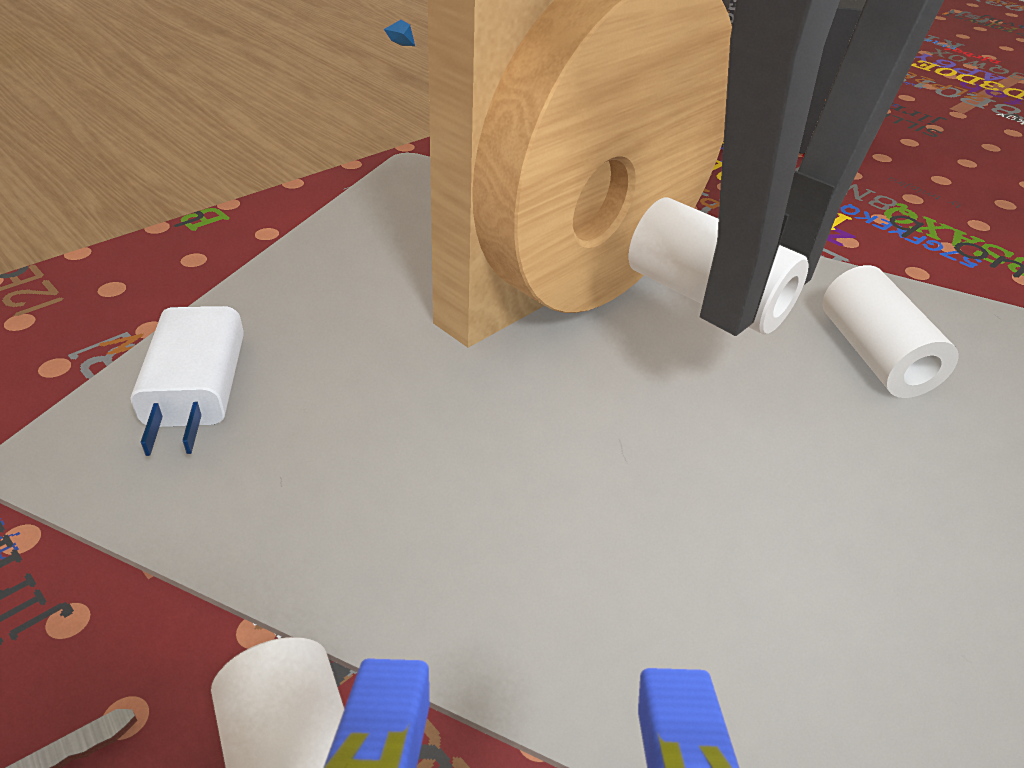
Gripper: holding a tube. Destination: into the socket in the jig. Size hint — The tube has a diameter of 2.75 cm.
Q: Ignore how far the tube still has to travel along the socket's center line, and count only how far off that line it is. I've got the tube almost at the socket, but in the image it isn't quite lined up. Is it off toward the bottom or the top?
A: bottom
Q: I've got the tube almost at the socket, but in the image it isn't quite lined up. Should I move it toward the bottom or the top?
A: top
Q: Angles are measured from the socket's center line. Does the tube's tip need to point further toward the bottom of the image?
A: No
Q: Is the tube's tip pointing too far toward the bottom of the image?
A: Yes
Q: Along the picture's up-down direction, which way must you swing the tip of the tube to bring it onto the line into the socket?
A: Upward
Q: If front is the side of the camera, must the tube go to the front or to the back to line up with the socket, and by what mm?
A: To the back, 3.2 mm.
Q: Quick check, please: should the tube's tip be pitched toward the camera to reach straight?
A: No
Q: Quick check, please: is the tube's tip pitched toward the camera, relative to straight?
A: Yes
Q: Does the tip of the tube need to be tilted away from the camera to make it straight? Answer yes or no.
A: yes
